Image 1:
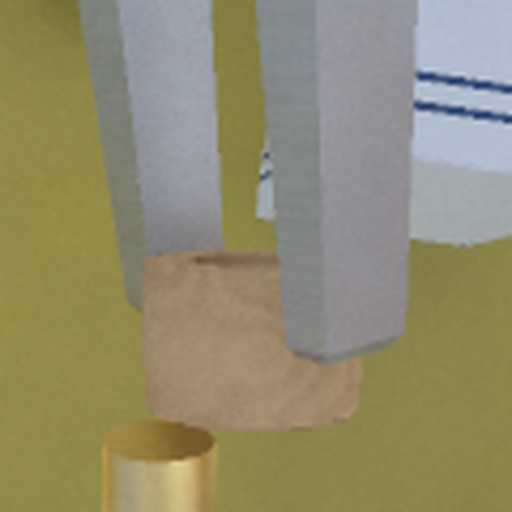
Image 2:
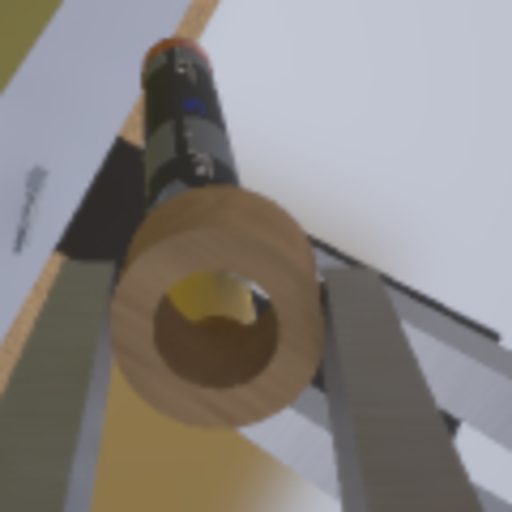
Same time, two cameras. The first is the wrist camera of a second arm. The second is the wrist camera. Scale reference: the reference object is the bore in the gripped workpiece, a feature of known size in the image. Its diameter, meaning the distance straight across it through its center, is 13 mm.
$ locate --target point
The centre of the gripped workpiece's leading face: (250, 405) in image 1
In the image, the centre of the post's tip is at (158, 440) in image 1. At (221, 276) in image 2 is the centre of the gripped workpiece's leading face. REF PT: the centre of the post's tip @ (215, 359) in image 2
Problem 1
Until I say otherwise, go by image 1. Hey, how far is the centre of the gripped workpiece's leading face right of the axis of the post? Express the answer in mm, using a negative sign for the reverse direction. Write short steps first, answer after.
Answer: Leading end at (250, 405), post at (158, 440)
Gap along the axis ≈ 1.4 mm
Pushed straight on, it lands at (250, 418)
Its miss has a component of 91.7 px right
Scale that way ≈ 9.79 px/mm
Offset = 91.7 / 9.79 = 9.4 mm
Final answer: +9.4
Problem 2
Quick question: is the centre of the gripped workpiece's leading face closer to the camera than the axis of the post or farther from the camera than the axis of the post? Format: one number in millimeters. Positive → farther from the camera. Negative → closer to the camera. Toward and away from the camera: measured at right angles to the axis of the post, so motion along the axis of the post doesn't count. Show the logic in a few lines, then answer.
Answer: Image 1: leading end at (250, 405), post at (158, 440)
Image 2: leading end at (221, 276), post at (215, 359)
Let g be the gap along the axis, d the offset away from image 1's camera, and s the offset to the right in image 1
s ≈ 9.4 mm
In image 1 it looks 3.6 mm out along the axis: 0.93 g + 0.37 d - 0.02 s = 3.6
In image 2 it looks -9.1 mm out along the axis: 0.48 g - 0.61 d - 0.63 s = -9.1
Solving: g = 1.5 mm, d = 6.4 mm
Final answer: +6.4
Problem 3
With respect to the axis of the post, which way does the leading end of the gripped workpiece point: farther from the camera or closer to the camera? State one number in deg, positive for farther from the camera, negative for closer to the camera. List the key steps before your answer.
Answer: If it were straight, the gripped workpiece would be seen about 70° from end-on
It's seen about 77° from end-on
Its back end leans 77 - 70 = 7° farther from the camera, so its leading end points closer to the camera
Final answer: -7
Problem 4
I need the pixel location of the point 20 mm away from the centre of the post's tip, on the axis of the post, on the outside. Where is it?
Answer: (157, 245)
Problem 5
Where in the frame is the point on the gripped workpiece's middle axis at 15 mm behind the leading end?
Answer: (250, 262)
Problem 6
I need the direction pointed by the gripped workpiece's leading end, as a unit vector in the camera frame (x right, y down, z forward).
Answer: [0.02, 0.98, 0.17]
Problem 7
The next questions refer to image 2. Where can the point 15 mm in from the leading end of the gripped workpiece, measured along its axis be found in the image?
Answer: (215, 329)
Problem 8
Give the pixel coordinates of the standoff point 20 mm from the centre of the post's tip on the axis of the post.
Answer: (228, 454)
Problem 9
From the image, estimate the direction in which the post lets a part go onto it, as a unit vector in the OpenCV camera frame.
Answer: [0.00, -0.27, 0.96]
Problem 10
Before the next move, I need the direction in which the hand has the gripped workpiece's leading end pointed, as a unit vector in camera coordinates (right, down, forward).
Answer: [0.11, -0.20, 0.97]
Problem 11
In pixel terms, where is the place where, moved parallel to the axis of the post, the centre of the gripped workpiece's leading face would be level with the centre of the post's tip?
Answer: (220, 271)
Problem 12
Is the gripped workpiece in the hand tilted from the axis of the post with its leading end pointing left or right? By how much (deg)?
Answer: right, 5 deg
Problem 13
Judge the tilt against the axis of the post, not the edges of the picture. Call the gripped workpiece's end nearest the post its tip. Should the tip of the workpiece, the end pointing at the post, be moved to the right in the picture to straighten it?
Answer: No
